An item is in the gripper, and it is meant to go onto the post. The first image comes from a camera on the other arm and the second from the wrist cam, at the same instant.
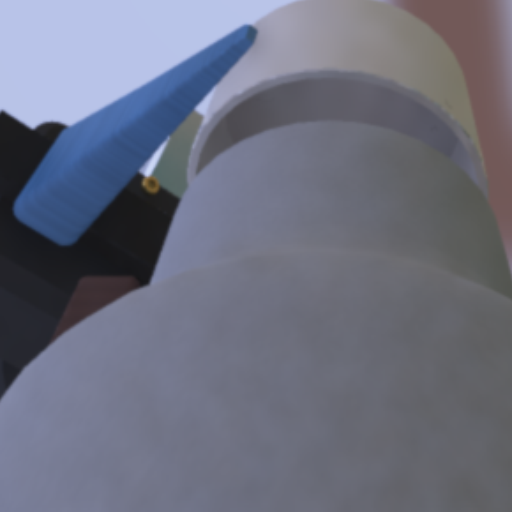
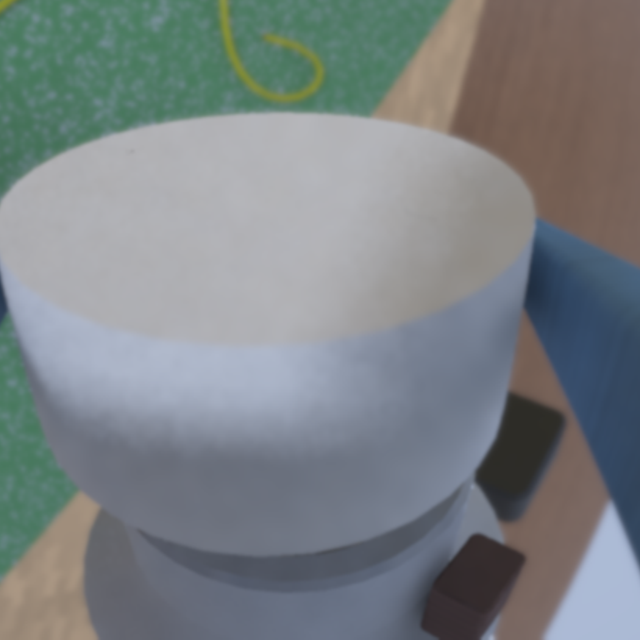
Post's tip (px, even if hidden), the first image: (335, 253)
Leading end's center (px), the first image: (335, 196)
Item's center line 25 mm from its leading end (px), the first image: (342, 107)
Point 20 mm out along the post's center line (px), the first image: (338, 162)
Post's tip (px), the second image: (292, 432)
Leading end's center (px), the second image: (270, 371)
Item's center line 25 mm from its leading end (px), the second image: (263, 195)
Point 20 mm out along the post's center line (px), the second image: (289, 329)
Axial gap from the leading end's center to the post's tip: 16.1 mm
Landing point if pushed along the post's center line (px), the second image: (274, 451)
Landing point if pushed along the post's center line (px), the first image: (332, 274)
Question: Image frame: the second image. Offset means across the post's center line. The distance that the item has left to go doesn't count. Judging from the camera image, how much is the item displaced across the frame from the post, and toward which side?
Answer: 2.6 mm toward the left
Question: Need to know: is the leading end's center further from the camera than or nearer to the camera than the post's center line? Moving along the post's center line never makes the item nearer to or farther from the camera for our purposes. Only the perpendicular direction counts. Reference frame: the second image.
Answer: Nearer
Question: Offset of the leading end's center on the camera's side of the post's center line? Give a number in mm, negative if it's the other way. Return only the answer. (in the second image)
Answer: 3.7
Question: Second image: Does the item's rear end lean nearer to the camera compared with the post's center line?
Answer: No
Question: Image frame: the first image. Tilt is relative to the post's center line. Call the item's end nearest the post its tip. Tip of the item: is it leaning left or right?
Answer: Left.
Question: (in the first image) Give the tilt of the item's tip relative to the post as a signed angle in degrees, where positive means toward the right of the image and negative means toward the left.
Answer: -2°
